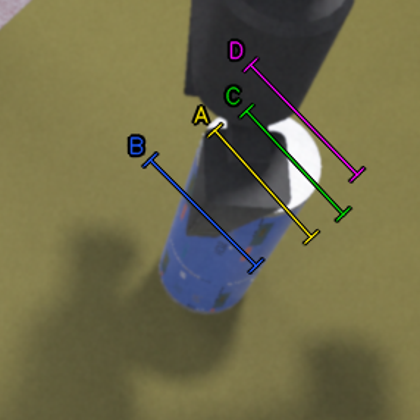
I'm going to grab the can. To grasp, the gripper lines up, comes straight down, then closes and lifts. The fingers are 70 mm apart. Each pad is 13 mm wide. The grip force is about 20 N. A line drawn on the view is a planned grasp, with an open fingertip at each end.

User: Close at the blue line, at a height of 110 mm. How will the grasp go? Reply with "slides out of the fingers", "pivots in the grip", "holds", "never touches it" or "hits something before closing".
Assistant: slides out of the fingers
